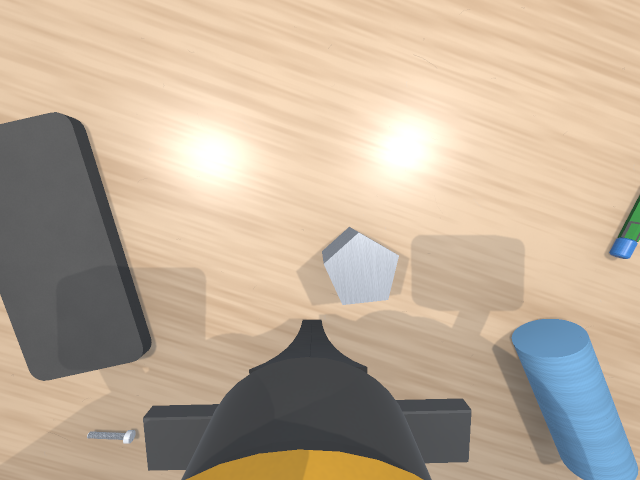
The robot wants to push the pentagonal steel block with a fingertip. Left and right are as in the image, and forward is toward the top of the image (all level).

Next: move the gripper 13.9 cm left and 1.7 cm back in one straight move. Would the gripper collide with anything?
No.

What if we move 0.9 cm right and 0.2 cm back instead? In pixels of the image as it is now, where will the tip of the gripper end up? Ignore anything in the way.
(327, 330)
